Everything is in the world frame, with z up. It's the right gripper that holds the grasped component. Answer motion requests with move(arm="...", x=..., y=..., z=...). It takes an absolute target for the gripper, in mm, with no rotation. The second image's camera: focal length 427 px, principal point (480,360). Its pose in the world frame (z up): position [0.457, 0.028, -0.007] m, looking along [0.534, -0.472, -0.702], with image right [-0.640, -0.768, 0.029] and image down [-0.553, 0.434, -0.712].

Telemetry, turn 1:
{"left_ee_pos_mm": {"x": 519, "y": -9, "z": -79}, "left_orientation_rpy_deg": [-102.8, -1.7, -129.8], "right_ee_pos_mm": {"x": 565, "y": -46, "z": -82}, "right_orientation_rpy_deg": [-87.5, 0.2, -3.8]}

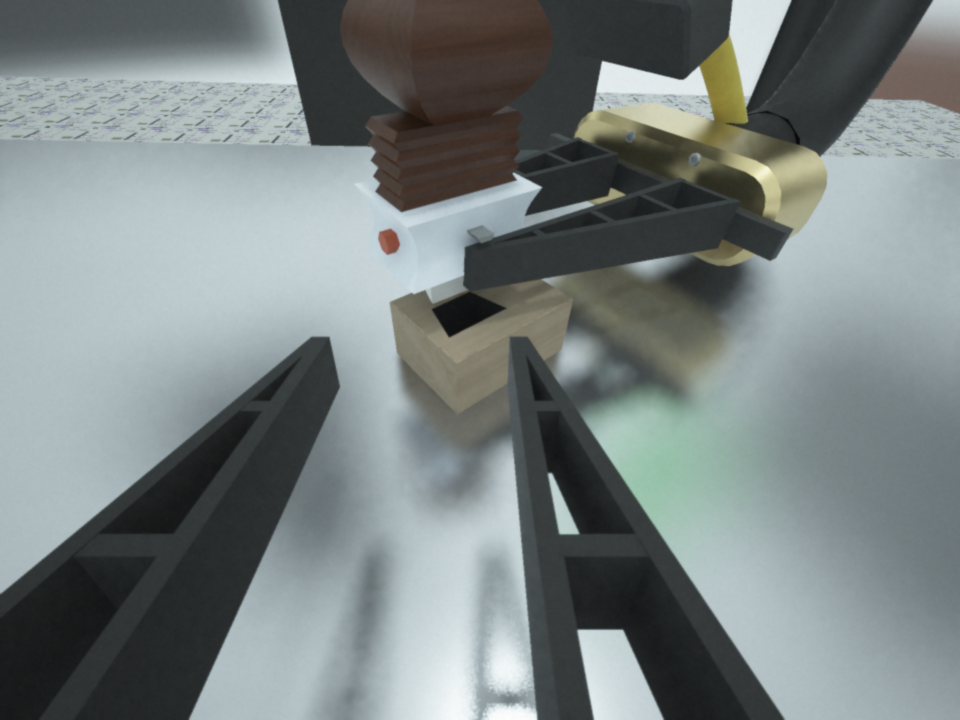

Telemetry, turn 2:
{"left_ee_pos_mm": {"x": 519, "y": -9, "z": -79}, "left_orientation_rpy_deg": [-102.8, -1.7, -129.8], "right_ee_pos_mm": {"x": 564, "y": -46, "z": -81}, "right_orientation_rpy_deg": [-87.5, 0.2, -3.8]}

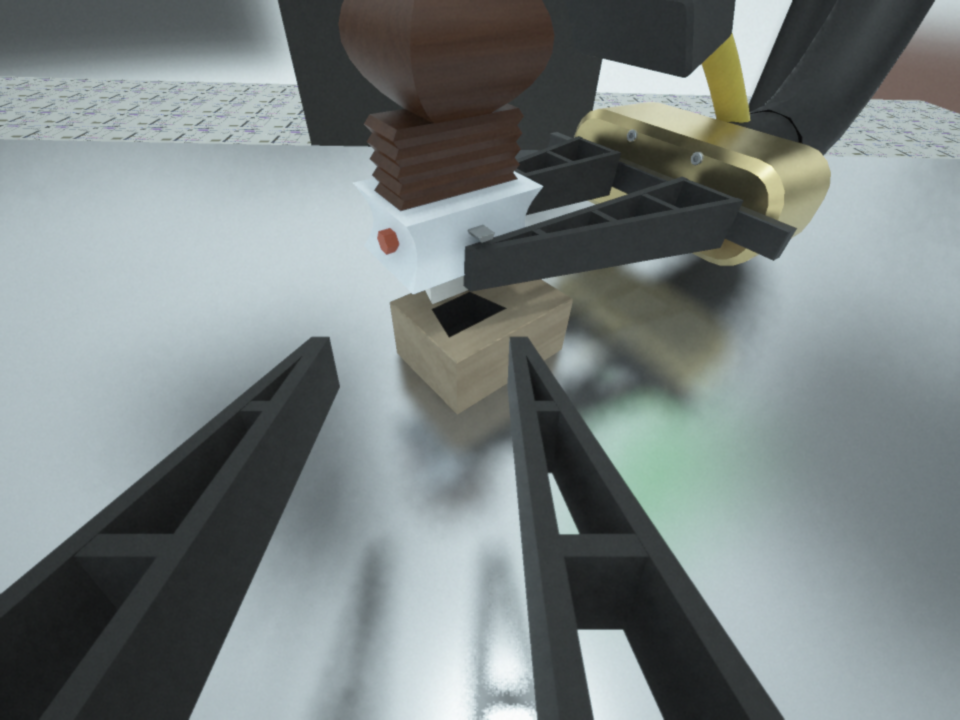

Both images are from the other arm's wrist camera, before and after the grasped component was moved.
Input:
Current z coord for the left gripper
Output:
-79 mm
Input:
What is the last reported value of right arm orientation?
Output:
[-87.5, 0.2, -3.8]
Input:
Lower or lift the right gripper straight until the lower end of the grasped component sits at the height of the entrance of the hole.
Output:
move(arm="right", x=564, y=-46, z=-90)
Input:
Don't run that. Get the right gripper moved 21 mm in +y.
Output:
move(arm="right", x=564, y=-25, z=-81)
